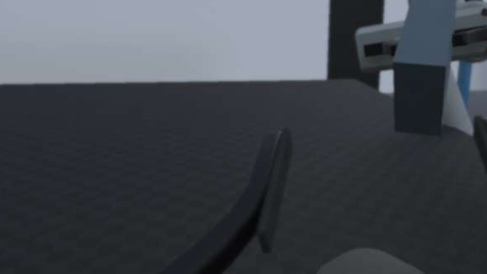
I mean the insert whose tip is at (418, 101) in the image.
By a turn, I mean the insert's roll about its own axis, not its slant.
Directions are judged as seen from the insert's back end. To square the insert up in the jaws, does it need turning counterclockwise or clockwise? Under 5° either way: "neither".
Clockwise

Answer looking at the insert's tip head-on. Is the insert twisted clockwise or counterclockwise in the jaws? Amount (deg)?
16° clockwise

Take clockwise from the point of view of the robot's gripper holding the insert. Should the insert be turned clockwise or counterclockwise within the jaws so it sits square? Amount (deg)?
16° clockwise
